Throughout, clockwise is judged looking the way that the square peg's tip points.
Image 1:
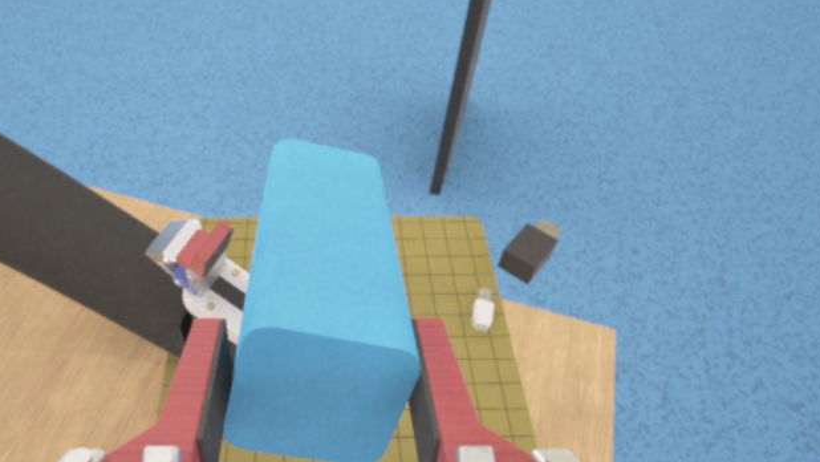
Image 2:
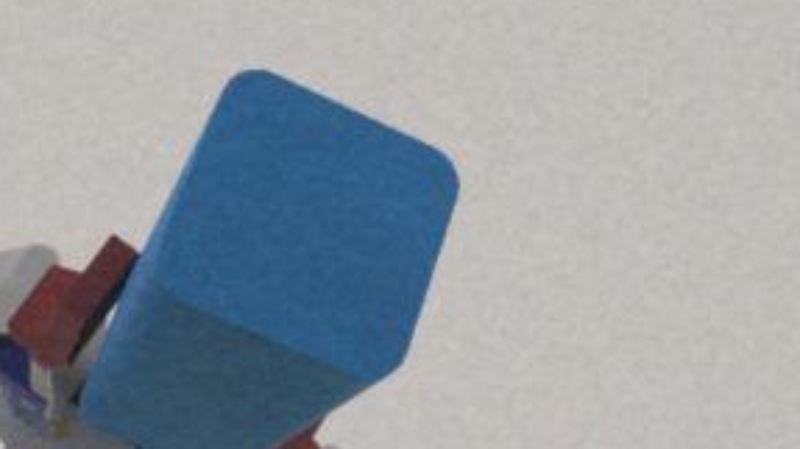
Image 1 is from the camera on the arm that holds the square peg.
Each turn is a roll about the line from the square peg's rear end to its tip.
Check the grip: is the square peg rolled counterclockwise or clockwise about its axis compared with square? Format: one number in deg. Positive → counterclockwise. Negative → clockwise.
-13

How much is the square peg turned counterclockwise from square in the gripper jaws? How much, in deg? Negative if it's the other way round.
-13
